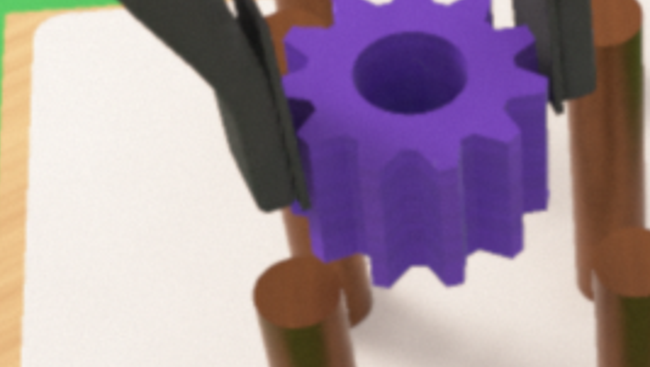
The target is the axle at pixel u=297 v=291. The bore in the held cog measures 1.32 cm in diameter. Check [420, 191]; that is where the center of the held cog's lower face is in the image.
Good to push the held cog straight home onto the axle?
No. Swing the held cog's top 2° nearer to the camera, pivoting on its leading end. Move the held cog 16.6 mm to the left and 2.6 mm nearer to the camera. Then guide it straight on.
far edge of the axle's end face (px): [291, 257]
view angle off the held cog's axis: 42°
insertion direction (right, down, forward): [-0.03, 0.56, 0.83]
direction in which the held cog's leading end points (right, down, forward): [-0.06, 0.60, 0.80]
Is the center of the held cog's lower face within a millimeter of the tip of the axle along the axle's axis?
no
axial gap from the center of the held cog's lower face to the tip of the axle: 12.2 mm
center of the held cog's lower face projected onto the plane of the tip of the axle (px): [428, 253]
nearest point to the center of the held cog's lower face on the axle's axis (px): [284, 230]
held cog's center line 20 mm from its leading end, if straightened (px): [405, 80]
